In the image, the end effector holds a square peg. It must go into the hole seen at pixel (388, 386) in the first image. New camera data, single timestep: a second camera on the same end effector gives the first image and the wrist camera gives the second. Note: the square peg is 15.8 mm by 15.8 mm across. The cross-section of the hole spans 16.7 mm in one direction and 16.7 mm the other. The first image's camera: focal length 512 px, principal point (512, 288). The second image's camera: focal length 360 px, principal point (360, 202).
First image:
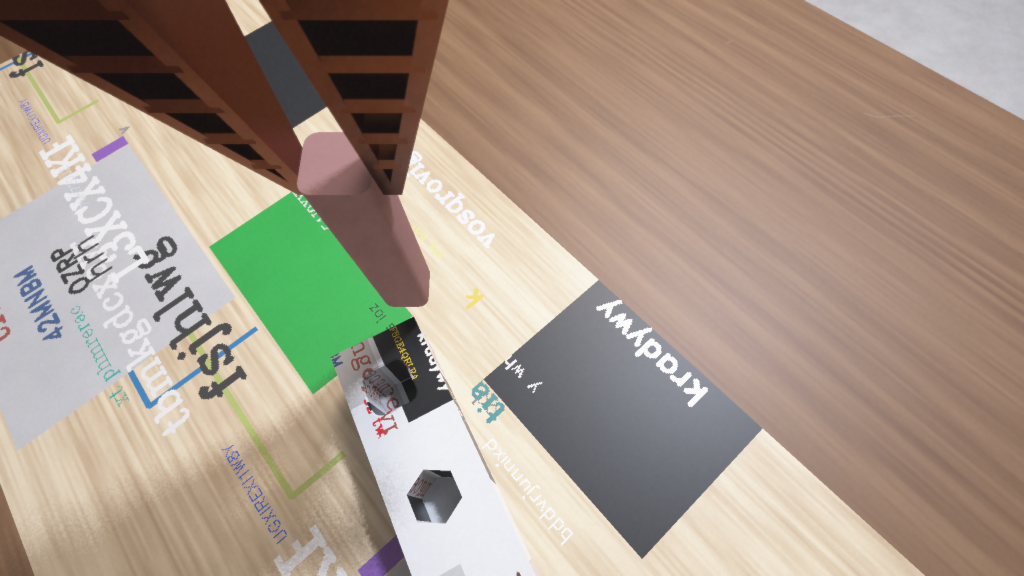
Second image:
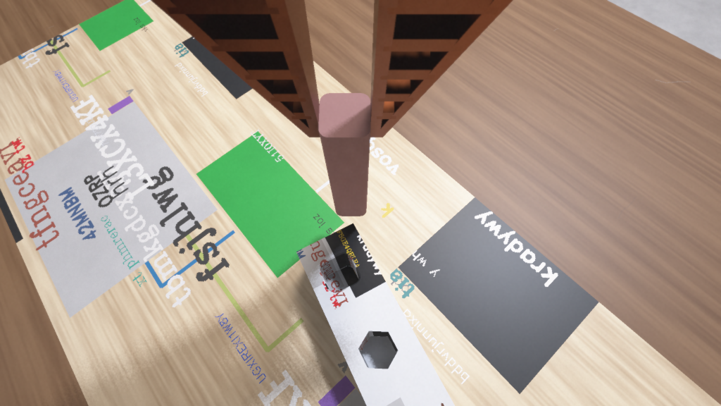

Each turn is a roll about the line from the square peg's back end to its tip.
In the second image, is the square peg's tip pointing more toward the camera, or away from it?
away

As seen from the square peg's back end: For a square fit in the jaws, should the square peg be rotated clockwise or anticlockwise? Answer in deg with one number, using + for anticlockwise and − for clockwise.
0

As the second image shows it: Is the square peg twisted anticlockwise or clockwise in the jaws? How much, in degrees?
0°

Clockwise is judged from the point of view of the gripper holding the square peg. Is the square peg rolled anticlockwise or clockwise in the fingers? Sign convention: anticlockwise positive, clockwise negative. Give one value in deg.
0
